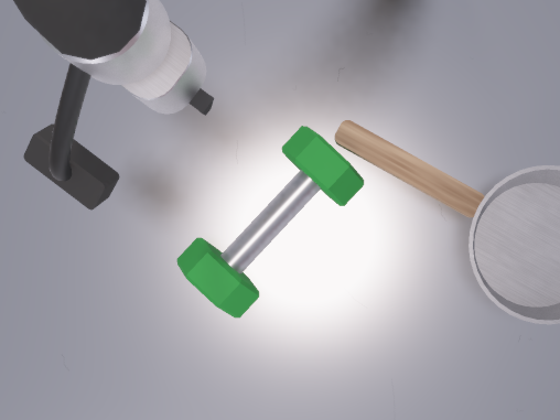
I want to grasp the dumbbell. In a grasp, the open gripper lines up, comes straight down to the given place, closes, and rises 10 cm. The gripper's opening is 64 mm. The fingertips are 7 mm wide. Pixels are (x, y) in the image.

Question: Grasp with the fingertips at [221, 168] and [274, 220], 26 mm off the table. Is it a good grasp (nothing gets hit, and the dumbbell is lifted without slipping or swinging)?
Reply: No
